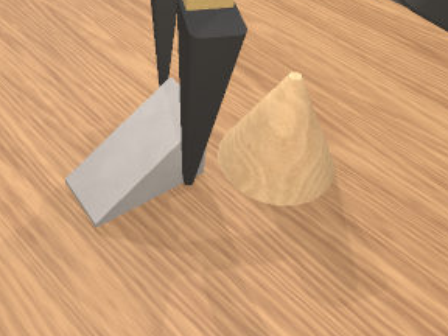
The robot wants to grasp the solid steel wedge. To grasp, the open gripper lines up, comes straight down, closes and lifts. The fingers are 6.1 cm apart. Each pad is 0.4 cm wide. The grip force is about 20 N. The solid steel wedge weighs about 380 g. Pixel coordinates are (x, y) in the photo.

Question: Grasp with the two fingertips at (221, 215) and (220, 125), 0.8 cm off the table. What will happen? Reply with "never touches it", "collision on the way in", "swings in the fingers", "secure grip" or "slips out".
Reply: never touches it
